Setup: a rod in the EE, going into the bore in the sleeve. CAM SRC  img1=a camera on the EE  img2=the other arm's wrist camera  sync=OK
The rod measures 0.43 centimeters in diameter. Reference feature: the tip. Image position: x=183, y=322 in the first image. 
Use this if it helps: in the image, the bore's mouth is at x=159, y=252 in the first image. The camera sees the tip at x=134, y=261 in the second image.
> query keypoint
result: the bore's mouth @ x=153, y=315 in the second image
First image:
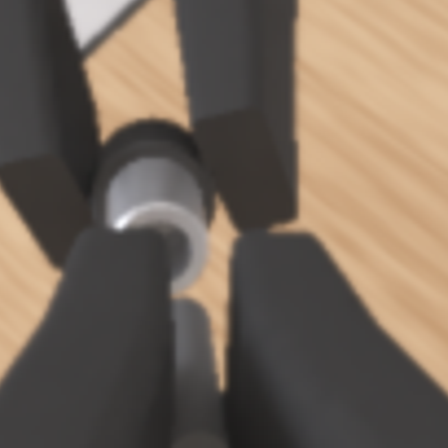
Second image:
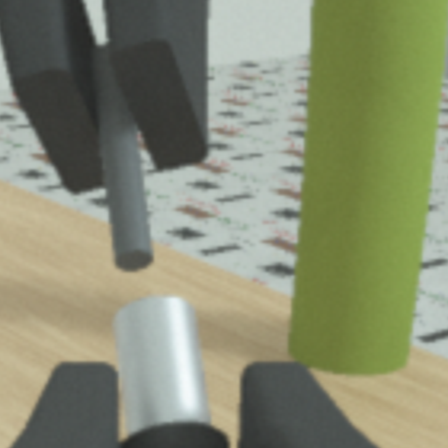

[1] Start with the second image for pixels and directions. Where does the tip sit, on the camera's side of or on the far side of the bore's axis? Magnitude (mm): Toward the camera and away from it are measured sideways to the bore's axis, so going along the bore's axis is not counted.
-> far side, 3.2 mm
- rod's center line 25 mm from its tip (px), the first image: x=197, y=445
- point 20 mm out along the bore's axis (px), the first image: x=167, y=335
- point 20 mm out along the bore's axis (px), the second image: x=131, y=155
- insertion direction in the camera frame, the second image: [0.08, 0.92, -0.38]
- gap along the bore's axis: 8.8 mm
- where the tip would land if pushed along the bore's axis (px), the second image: x=143, y=332
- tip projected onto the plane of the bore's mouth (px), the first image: x=179, y=287
